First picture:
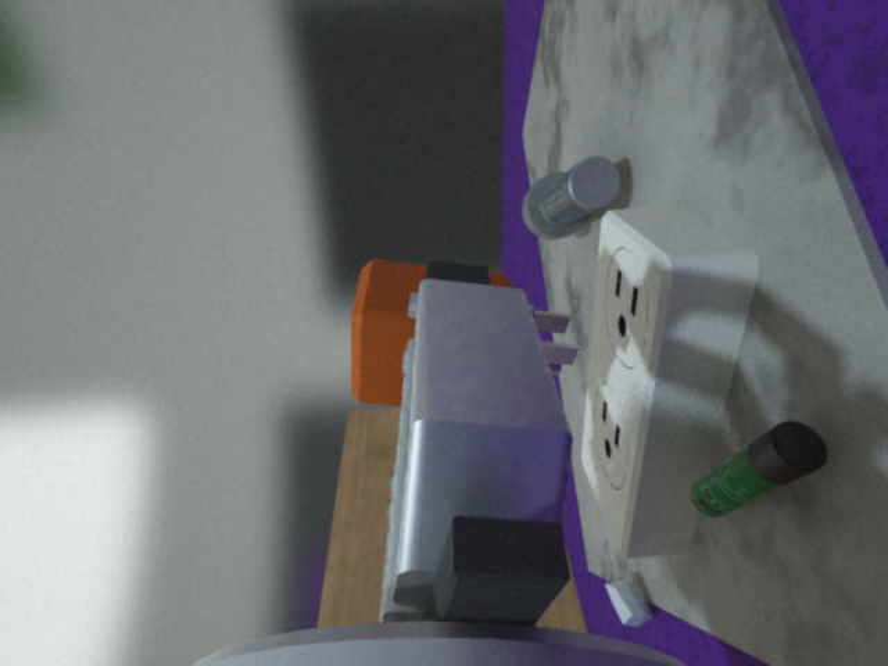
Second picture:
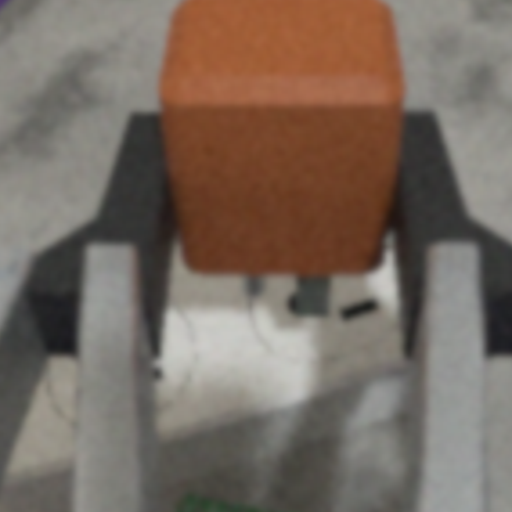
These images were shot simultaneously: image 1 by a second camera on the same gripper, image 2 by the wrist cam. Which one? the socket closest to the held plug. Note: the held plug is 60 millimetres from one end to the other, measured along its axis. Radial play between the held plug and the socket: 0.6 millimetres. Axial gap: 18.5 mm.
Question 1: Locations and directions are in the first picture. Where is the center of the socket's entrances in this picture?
(624, 308)
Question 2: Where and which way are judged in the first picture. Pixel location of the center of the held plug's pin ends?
(567, 352)
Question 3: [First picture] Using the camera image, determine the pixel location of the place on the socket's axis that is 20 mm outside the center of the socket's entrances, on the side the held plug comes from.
(555, 313)
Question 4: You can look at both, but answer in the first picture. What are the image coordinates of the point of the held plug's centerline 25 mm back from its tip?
(480, 343)
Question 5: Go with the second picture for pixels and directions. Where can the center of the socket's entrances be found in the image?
(327, 293)
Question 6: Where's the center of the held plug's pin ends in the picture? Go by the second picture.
(284, 289)
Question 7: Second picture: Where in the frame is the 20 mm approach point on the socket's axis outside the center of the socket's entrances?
(312, 238)
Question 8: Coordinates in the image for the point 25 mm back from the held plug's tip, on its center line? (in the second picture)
(283, 199)
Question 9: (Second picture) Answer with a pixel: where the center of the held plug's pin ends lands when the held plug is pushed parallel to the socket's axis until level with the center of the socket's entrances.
(302, 338)
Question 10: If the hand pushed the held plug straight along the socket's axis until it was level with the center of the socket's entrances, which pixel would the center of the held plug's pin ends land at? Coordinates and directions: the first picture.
(631, 347)
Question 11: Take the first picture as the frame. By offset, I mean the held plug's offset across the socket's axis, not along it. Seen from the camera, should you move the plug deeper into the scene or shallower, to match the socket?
Deeper
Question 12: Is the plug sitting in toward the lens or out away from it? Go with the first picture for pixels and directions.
in
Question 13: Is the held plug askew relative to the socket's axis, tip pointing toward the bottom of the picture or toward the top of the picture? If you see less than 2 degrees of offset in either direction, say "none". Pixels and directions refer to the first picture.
down
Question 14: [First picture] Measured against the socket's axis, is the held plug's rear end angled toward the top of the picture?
yes
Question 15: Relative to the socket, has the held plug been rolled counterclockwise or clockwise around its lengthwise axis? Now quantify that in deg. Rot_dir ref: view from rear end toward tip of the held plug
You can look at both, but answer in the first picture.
14 degrees clockwise
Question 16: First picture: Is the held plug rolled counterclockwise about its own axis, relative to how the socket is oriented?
no
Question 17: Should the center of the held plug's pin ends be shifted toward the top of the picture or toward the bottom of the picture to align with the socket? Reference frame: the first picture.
up
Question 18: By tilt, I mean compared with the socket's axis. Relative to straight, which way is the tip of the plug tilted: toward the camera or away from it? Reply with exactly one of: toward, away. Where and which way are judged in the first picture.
away
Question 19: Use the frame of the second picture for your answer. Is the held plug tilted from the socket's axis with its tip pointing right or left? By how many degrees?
11 degrees left
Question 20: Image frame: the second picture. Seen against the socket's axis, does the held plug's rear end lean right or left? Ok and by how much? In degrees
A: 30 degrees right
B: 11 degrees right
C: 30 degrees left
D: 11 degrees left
B
